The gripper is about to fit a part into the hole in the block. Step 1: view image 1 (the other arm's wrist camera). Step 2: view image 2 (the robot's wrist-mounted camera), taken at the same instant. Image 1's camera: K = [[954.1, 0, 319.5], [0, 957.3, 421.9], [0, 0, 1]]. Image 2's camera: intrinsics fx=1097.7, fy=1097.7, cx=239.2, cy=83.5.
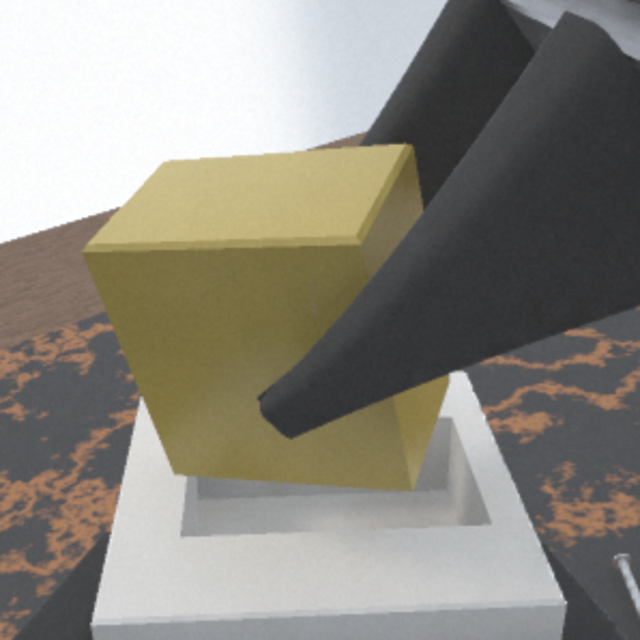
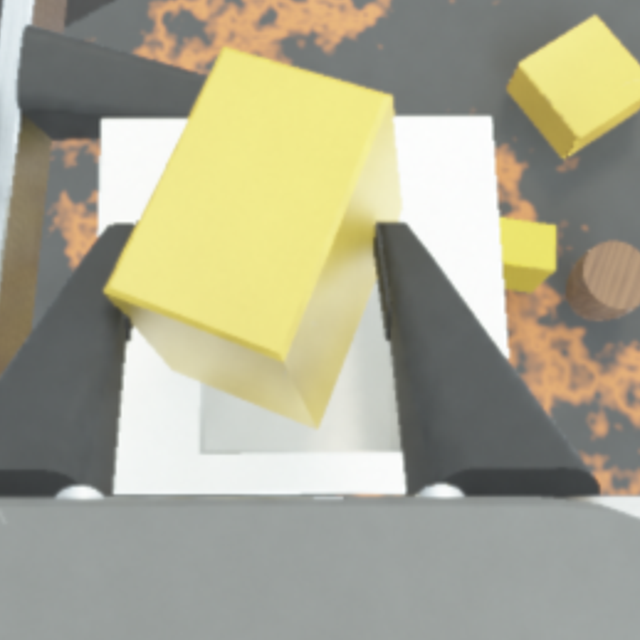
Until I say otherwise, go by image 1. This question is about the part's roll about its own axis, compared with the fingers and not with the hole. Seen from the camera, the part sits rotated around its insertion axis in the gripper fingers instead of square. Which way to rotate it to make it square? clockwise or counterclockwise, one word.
counterclockwise
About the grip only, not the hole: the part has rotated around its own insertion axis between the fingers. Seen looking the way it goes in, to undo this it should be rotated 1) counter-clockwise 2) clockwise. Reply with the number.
1
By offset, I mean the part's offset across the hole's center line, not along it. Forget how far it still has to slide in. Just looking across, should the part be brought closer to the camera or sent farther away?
farther away
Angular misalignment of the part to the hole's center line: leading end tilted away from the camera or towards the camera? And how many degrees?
away, 9.6 degrees
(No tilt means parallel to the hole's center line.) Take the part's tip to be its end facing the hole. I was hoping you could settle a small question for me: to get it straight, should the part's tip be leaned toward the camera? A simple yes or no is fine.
Yes
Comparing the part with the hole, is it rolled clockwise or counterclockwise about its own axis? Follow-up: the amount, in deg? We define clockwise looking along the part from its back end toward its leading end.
clockwise, 22.7 degrees
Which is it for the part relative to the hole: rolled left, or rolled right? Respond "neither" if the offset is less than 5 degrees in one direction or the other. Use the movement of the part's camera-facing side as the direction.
left
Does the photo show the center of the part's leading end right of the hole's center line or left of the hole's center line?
left
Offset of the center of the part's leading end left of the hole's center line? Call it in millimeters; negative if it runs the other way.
+2
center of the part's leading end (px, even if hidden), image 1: (314, 430)
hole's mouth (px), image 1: (329, 471)
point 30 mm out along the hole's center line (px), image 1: (329, 295)
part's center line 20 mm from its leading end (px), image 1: (284, 324)
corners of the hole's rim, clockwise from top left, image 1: (192, 425), (452, 416), (492, 524), (180, 537)
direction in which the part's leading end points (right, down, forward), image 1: [0.21, 0.76, 0.62]
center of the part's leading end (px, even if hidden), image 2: (290, 289)
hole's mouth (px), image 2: (298, 309)
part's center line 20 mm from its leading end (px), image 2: (272, 245)
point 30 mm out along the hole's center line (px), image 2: (305, 290)
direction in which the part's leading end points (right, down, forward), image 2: [0.17, 0.48, 0.86]
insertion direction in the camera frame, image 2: [0.02, 0.28, 0.96]
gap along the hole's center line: 8 mm
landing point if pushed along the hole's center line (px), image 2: (288, 294)
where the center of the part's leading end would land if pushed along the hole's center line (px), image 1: (315, 476)
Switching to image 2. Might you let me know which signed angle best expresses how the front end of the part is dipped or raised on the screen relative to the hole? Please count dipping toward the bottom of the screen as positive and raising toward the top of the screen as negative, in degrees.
+12.3°
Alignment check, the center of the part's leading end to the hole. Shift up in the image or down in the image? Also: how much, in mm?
down, 2 mm
